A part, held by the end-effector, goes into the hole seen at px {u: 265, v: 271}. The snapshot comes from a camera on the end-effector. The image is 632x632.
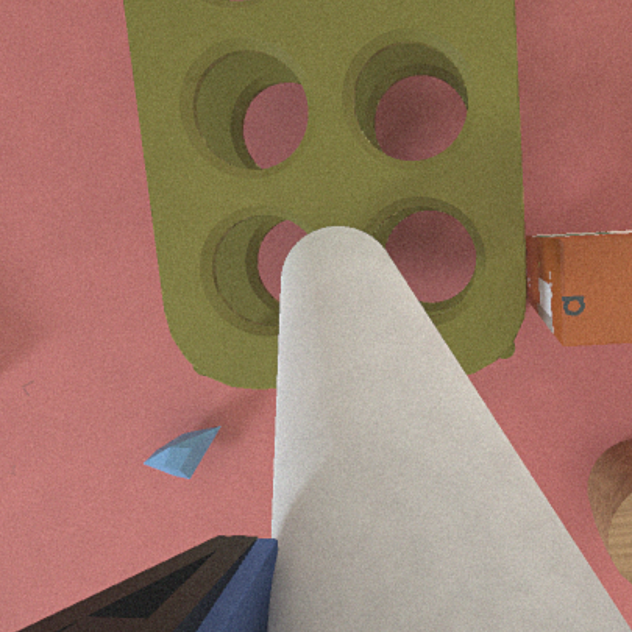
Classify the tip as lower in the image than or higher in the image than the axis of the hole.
Lower
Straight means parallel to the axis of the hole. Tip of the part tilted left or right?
Left
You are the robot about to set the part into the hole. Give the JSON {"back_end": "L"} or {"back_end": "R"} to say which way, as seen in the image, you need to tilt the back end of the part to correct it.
{"back_end": "L"}
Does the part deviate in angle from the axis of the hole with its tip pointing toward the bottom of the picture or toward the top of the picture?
Up
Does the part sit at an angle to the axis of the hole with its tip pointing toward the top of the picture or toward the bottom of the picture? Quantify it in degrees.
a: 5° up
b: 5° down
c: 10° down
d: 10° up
d
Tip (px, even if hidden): [339, 281]
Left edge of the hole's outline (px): [208, 271]
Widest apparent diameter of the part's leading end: 102 px
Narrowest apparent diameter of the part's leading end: 97 px
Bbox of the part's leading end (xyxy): [287, 231, 389, 329]
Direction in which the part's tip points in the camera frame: [-0.25, -0.33, 0.91]
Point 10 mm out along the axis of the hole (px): [250, 274]
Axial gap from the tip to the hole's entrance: 5 mm
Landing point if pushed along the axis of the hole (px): [343, 279]
